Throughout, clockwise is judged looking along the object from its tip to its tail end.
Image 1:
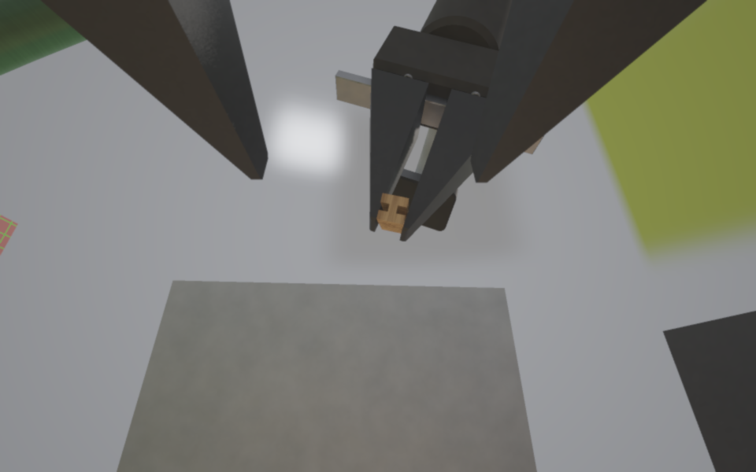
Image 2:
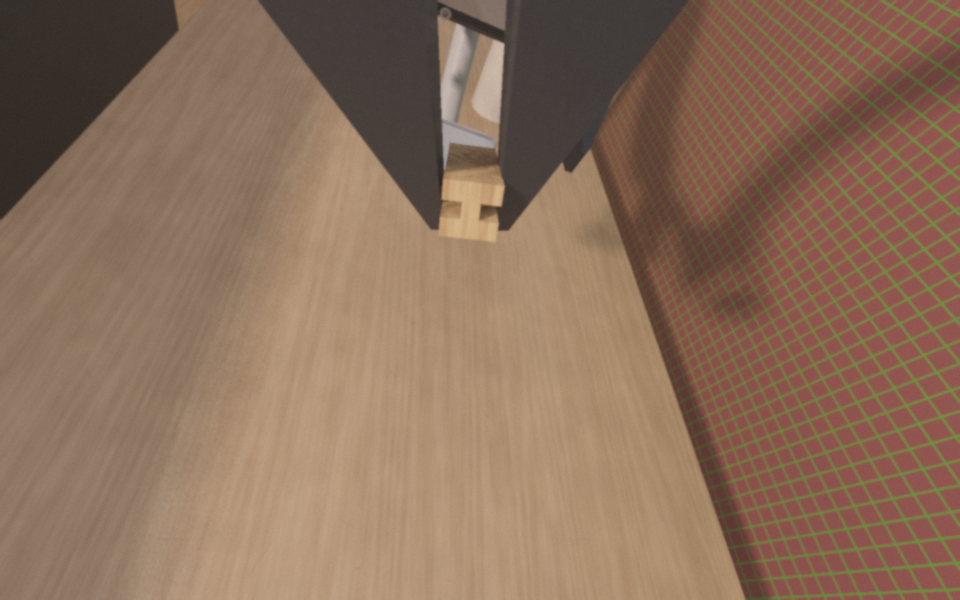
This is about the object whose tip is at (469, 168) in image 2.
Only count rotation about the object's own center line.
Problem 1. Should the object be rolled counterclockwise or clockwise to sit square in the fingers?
Clockwise
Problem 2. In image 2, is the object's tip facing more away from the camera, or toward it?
Away
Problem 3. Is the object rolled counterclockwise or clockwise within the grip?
Counterclockwise
